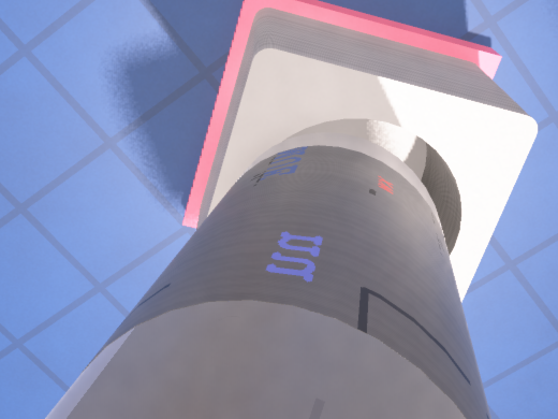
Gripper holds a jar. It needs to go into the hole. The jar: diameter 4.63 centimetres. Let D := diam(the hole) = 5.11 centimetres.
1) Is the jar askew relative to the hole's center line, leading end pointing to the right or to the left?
right
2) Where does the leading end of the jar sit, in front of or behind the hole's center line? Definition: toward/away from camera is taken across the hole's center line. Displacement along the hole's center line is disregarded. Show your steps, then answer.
Leading end at [330, 236], hole at [350, 221]
Gap along the axis ≈ 7.6 mm
Pushed straight in, it lands at [327, 215]
Its miss has a component of 9.4 px toward the viewer
Scale that way ≈ 3.81 px/mm
Offset = 9.4 / 3.81 = 2.5 mm
Answer: in front
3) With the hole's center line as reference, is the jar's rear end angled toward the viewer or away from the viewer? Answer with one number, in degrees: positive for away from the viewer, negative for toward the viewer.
-16
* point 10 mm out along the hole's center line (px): [356, 248]
